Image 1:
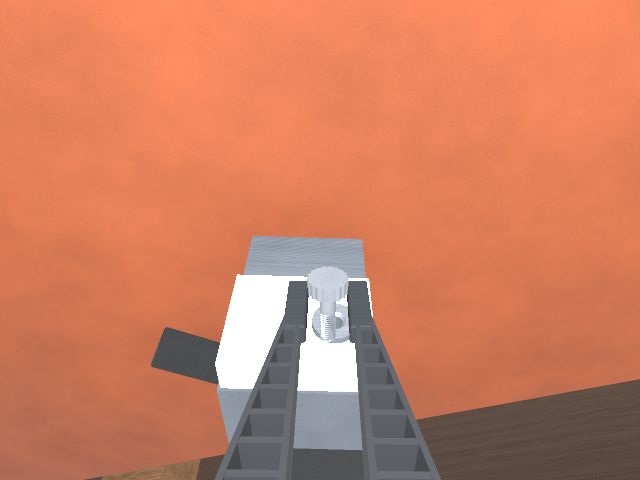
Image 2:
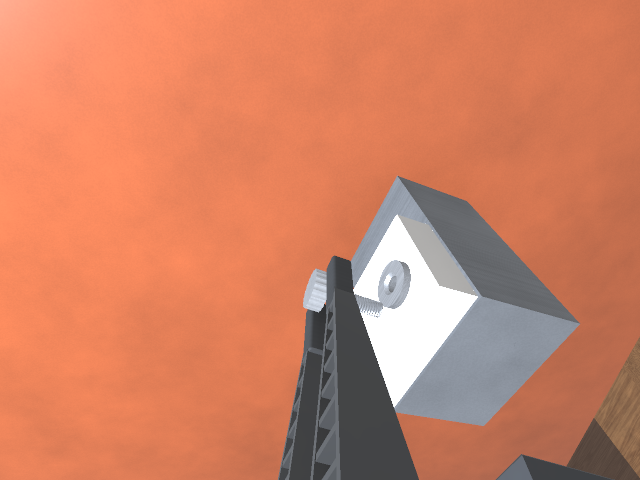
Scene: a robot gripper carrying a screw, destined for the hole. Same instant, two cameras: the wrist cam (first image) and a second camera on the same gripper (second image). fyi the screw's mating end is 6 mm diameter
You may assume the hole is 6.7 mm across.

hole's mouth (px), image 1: x=334, y=320
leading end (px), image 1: x=327, y=336
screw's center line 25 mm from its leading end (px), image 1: x=327, y=282
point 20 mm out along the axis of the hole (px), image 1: x=337, y=285
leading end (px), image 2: x=379, y=310
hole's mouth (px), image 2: x=390, y=283
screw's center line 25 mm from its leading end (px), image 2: x=314, y=289
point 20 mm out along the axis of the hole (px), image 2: x=344, y=271
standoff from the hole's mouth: 7.3 mm
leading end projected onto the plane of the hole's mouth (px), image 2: x=397, y=314
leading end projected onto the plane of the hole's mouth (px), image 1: x=327, y=348
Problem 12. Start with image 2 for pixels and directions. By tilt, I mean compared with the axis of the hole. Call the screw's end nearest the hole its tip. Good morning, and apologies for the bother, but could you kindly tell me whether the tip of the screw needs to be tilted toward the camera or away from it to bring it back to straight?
Away
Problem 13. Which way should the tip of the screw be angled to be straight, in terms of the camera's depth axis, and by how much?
Away from the camera, 9°
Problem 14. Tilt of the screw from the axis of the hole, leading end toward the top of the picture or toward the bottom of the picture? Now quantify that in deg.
down, 4°
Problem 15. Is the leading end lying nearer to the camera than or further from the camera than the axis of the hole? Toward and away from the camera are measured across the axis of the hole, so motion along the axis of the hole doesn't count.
nearer
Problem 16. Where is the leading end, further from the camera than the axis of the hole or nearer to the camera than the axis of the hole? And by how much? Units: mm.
nearer, 10.2 mm
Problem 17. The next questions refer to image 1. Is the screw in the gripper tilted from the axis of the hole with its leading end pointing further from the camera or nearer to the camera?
nearer
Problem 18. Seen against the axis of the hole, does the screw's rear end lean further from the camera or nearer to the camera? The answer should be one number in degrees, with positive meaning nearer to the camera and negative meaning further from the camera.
-9
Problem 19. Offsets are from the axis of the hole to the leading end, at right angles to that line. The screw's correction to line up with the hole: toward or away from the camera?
Away
